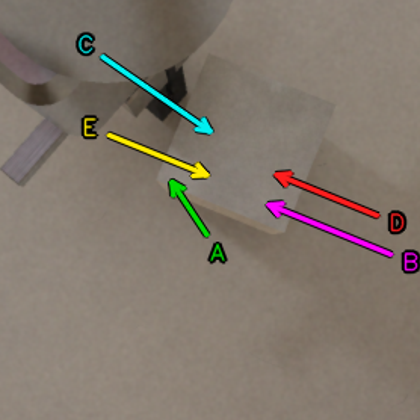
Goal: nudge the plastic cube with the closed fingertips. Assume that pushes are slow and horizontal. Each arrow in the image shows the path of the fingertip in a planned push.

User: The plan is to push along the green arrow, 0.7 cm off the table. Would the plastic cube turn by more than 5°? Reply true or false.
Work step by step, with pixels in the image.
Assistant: The push goes from [206, 234] to [171, 181].
In the image, it goes mostly up.
The center of mass is at [243, 152]. Projected to the push's height, it's at [241, 158].
The push's line passes left of the center of mass.
Pushing up, left of the center of mass, turns it clockwise.
Answer: true
